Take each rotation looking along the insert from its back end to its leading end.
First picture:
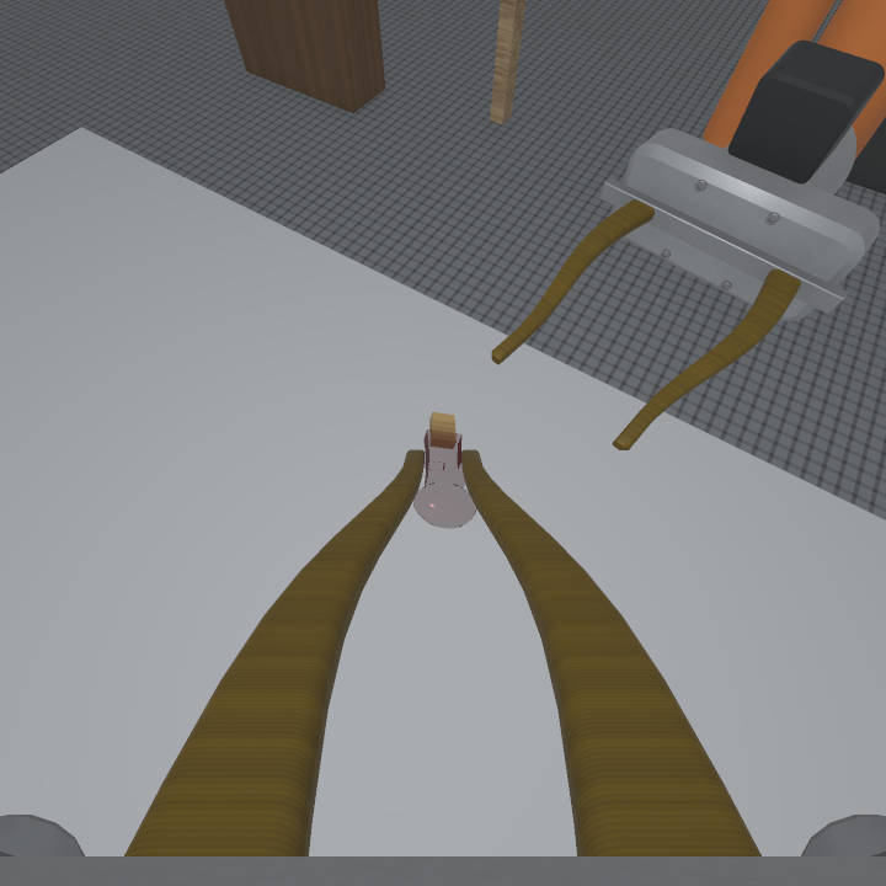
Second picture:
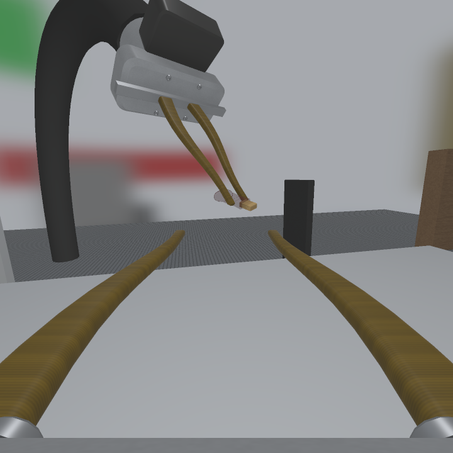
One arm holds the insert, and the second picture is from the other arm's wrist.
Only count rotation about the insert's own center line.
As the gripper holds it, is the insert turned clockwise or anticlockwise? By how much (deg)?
clockwise, 14°
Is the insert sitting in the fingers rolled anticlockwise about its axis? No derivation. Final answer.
no
